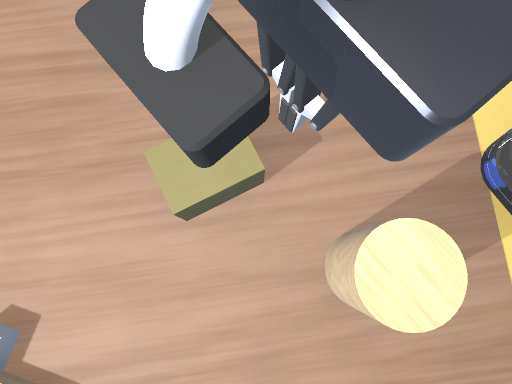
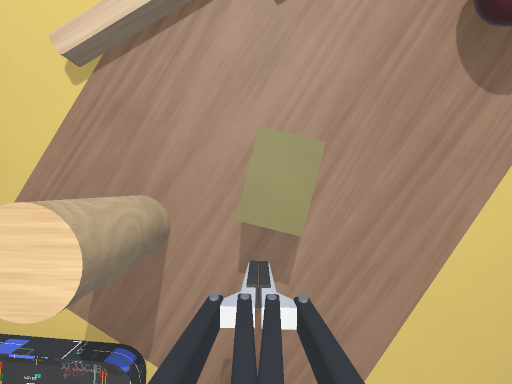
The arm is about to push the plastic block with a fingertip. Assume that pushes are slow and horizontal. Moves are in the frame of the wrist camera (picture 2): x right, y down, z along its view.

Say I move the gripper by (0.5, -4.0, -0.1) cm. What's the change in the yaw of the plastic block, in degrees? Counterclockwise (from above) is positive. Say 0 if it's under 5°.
0

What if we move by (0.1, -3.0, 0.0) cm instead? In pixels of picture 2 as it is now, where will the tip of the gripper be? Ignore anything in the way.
(260, 229)

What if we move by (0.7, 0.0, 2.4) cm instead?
(266, 258)
